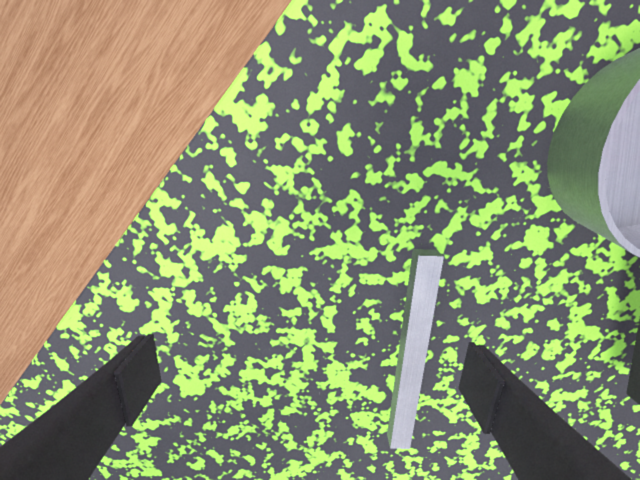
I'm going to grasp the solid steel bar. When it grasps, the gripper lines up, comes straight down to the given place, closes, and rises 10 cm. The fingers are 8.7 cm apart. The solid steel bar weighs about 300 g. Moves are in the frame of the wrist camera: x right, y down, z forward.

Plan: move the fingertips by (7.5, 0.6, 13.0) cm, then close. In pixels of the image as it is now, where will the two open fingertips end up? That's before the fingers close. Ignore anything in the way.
(360, 294) and (479, 297)

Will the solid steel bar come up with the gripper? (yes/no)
yes

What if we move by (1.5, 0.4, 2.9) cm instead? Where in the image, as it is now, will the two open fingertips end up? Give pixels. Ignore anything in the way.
(240, 338) and (465, 344)

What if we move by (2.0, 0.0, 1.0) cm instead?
(238, 345) and (510, 352)

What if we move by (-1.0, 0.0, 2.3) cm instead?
(164, 332) and (405, 339)

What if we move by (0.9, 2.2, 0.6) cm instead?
(199, 421) and (484, 428)

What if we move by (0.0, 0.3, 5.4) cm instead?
(221, 317) and (407, 322)

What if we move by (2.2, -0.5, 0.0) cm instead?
(236, 339) and (539, 347)

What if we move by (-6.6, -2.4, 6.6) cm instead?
(98, 257) and (270, 263)

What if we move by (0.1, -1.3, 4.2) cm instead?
(214, 287) and (417, 292)
